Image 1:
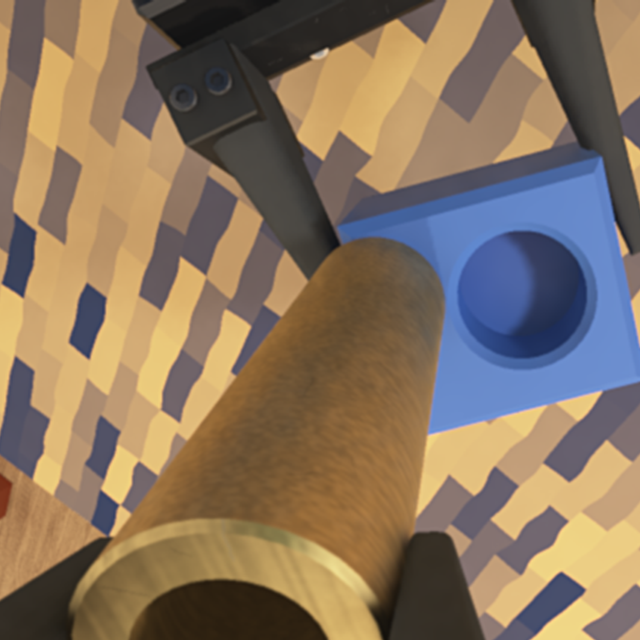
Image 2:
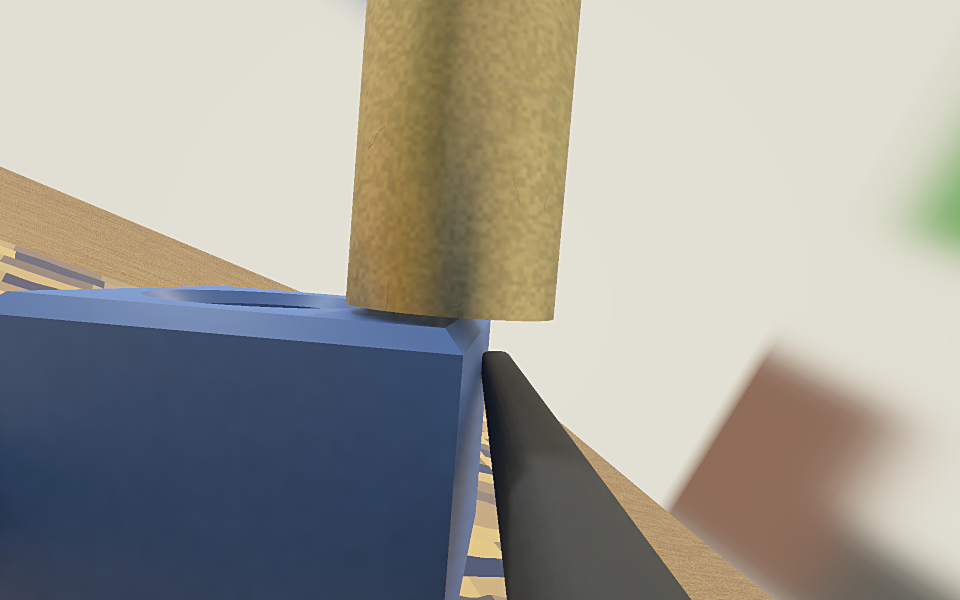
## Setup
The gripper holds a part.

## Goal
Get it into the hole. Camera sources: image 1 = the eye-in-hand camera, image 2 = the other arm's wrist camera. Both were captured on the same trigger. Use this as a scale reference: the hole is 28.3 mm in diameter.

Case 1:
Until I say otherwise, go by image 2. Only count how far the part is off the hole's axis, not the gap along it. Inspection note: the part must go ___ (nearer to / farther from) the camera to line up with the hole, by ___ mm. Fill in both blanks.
Farther from, 16 mm
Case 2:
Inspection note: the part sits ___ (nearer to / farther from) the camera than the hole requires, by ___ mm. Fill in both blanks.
Nearer to, 16 mm
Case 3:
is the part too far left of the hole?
no
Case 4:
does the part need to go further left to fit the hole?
yes
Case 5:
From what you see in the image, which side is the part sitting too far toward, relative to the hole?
The right
